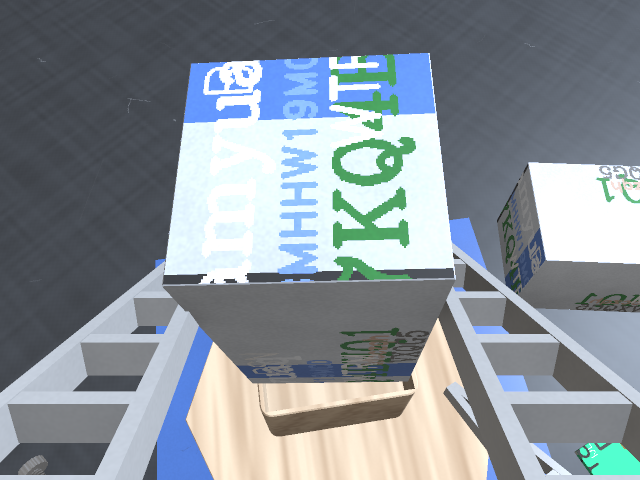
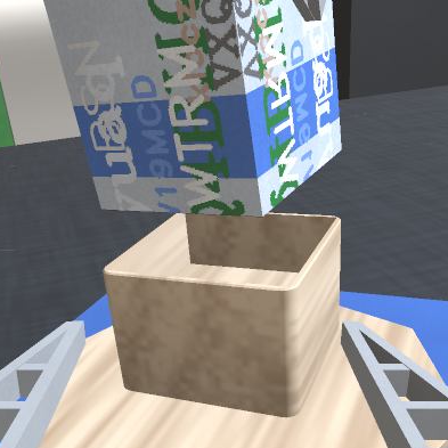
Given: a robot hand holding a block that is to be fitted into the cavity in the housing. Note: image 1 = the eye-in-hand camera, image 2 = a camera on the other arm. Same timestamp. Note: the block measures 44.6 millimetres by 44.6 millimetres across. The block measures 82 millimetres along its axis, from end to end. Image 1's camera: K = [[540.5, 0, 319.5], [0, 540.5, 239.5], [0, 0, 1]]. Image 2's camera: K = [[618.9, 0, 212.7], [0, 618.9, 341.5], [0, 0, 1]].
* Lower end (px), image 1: (329, 308)
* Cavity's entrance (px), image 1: (328, 329)
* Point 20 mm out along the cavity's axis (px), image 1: (329, 305)
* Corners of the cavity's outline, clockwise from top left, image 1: (251, 275), (383, 257), (414, 388), (265, 412)
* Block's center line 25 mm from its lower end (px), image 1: (324, 278)
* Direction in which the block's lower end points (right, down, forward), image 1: [0.06, 0.42, 0.90]
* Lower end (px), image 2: (224, 179)
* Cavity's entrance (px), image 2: (228, 242)
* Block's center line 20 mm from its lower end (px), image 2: (210, 96)
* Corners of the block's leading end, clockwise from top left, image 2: (101, 210), (197, 152), (341, 150), (262, 217)
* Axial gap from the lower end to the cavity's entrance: 16.3 mm
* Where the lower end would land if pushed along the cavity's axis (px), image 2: (229, 241)
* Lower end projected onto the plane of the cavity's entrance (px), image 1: (328, 327)

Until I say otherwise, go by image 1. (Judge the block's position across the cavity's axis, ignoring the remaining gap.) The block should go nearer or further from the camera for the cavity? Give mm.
Nearer, 0.7 mm.

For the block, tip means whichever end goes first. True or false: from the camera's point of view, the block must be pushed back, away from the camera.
False

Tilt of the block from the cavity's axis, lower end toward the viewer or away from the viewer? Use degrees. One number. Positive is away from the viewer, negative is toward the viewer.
4

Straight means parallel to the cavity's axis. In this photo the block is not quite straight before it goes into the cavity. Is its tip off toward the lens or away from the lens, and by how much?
Away from the lens, 4°

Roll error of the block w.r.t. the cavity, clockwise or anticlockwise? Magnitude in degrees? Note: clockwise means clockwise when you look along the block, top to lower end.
9 degrees clockwise

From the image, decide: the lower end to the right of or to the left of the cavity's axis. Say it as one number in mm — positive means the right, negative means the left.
-0.1

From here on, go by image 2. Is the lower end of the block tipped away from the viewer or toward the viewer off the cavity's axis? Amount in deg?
2 degrees away

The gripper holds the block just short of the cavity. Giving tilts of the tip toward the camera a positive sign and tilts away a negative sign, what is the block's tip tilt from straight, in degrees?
-2°
